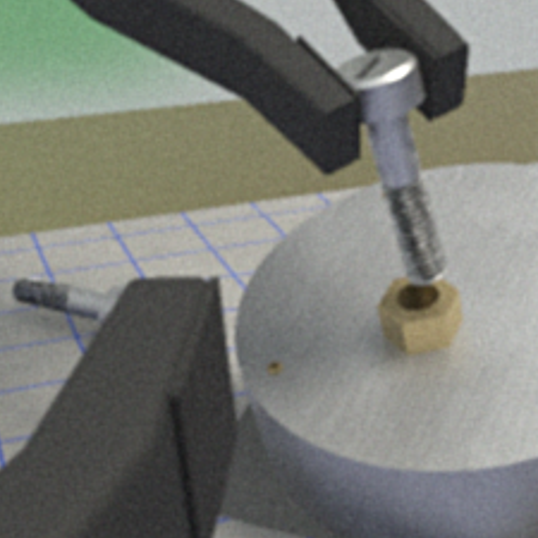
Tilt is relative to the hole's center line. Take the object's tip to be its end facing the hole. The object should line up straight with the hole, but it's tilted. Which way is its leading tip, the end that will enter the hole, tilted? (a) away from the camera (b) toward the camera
b
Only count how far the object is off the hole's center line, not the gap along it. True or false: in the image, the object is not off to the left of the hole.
True
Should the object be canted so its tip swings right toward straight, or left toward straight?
Left
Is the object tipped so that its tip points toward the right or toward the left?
Its tip points toward the right.
